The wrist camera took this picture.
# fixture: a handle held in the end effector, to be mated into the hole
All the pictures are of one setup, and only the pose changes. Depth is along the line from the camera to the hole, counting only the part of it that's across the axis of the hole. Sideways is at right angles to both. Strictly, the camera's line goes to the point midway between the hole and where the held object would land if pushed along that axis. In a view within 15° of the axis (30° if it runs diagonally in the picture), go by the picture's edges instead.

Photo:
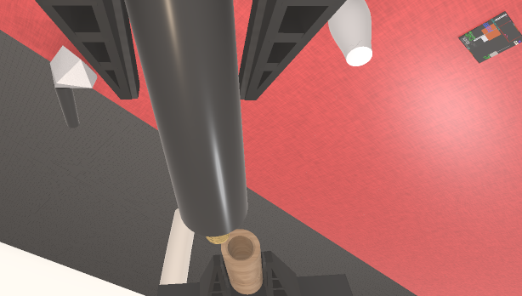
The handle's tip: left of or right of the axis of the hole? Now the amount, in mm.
7.8 mm left
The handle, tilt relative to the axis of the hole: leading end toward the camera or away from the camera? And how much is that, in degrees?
0°
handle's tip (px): (217, 233)
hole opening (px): (240, 246)

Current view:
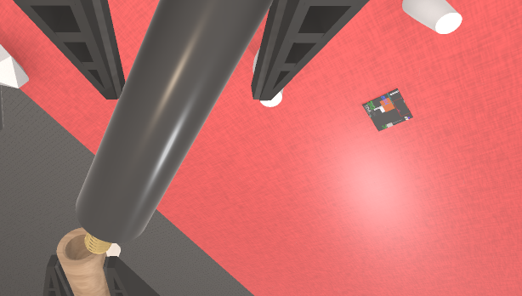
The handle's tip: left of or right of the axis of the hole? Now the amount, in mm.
6.1 mm right
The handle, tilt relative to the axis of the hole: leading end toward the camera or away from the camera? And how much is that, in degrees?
12° away
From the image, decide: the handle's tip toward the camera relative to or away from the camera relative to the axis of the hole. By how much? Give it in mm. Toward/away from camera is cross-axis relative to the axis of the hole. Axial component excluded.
3.4 mm toward
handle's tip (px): (97, 242)
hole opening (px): (80, 245)

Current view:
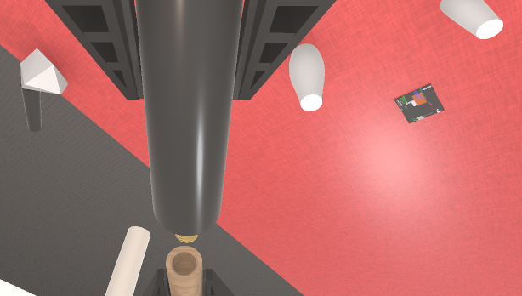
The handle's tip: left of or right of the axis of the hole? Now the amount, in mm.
2.1 mm right
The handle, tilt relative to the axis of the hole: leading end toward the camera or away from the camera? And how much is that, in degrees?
4° away
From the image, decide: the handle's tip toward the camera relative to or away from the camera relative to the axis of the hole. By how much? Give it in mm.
0.4 mm away
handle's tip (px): (186, 231)
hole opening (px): (184, 262)

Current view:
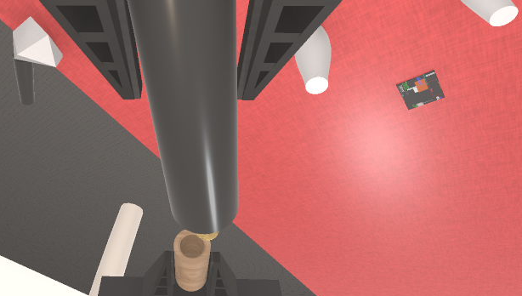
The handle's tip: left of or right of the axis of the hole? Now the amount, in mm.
5.8 mm right
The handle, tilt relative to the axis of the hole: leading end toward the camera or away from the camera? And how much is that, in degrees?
1° away
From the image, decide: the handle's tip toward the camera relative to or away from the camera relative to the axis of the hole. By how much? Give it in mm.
1.4 mm toward
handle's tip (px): (207, 229)
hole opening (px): (192, 244)

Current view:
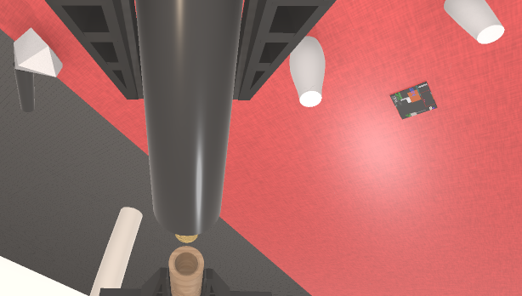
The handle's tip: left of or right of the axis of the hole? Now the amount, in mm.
0.0 mm
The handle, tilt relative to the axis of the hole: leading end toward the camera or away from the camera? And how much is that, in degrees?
0°
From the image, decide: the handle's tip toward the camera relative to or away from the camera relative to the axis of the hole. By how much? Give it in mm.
0.0 mm
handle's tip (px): (186, 231)
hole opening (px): (186, 262)

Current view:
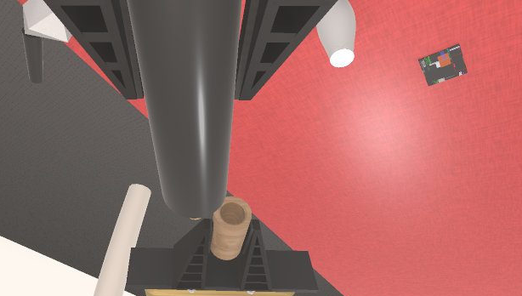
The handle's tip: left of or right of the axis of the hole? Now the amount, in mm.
16.2 mm left
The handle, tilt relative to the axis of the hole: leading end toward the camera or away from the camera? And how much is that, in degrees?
7° away
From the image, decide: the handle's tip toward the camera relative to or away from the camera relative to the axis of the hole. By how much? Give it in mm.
4.9 mm toward
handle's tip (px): (195, 209)
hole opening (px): (232, 212)

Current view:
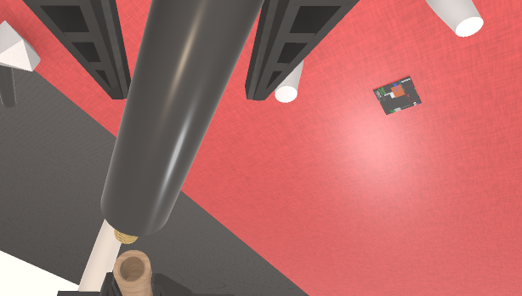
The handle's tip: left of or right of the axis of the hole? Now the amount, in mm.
2.0 mm right
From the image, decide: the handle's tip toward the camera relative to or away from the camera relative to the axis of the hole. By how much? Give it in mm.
2.3 mm away
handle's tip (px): (126, 232)
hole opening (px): (131, 267)

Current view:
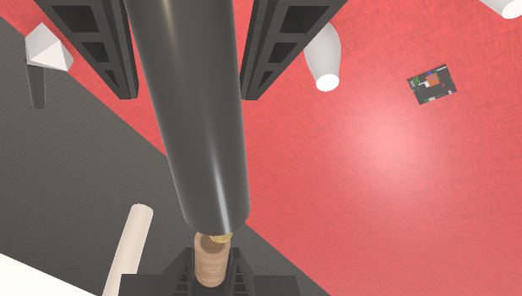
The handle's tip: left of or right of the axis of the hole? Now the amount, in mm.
3.1 mm right
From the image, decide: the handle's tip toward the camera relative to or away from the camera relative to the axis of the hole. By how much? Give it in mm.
6.0 mm toward
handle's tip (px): (220, 232)
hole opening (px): (212, 241)
